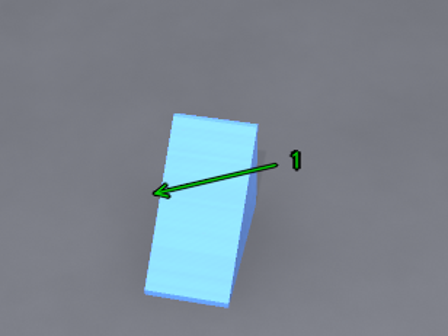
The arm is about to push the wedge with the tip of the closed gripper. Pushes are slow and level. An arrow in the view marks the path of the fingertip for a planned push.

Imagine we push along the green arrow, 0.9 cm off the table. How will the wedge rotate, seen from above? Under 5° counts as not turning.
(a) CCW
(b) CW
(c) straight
a
